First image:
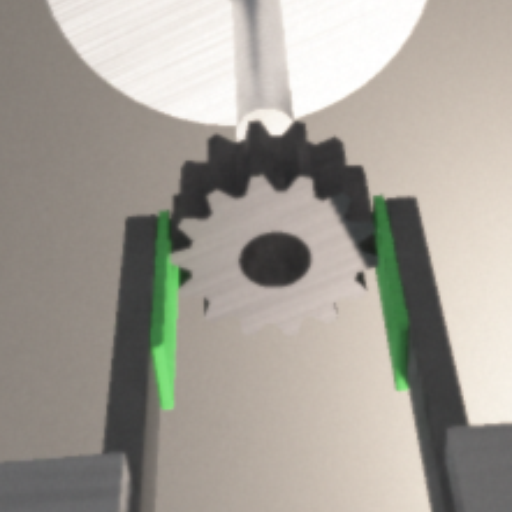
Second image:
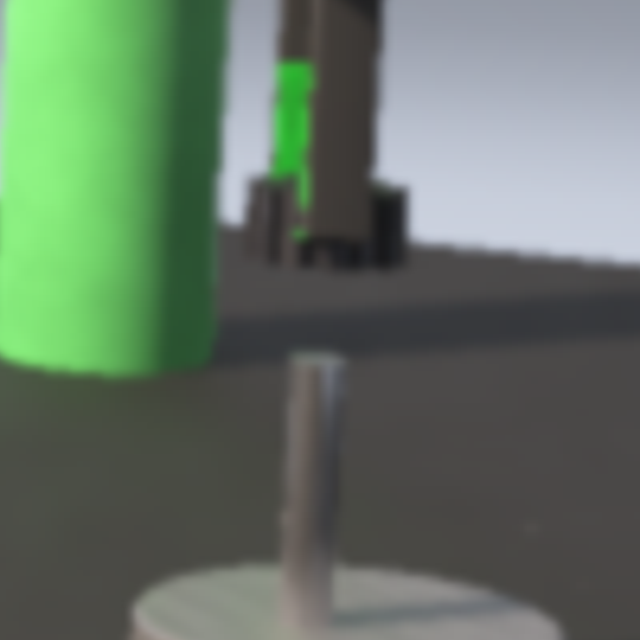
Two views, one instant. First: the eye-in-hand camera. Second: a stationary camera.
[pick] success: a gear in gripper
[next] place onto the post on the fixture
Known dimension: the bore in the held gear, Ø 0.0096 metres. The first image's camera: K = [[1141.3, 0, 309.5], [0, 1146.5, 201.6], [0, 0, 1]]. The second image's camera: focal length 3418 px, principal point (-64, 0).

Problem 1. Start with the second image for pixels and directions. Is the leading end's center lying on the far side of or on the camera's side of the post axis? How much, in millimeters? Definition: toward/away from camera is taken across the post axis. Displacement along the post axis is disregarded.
0.0 mm
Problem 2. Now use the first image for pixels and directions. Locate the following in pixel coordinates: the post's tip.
(266, 134)
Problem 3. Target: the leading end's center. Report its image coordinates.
(271, 201)
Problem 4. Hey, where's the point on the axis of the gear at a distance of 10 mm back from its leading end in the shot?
(274, 246)
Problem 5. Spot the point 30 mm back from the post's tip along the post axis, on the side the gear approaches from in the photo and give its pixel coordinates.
(276, 260)
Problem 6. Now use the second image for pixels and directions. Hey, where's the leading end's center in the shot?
(324, 259)
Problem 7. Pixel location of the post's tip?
(318, 359)
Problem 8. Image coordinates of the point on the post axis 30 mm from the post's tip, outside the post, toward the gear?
(328, 183)
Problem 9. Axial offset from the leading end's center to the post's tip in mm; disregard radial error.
17.0 mm
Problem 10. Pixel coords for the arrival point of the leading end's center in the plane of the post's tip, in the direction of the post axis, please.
(318, 359)
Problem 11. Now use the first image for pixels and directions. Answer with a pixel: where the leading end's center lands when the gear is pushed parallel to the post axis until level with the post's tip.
(266, 134)
